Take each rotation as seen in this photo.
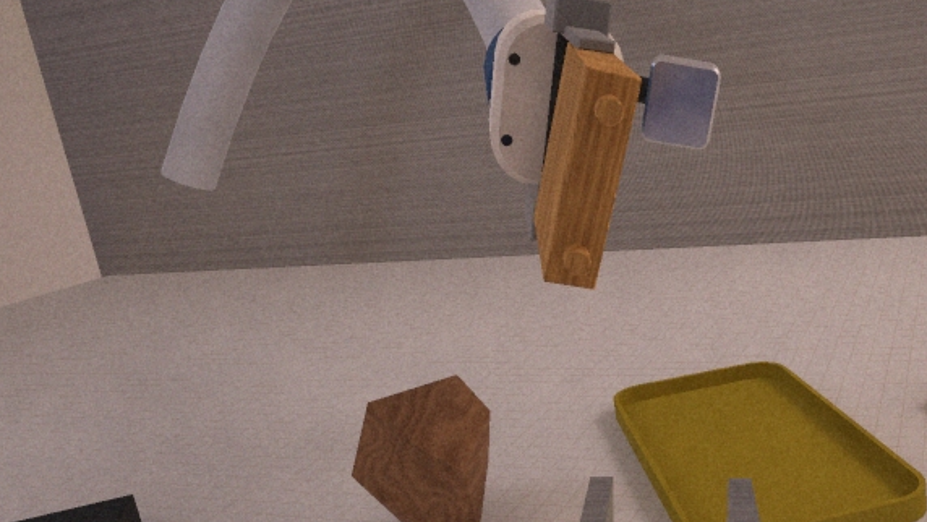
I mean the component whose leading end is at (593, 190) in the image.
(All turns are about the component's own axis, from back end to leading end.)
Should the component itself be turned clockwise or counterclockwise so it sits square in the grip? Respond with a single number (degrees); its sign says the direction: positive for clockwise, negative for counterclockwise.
-5
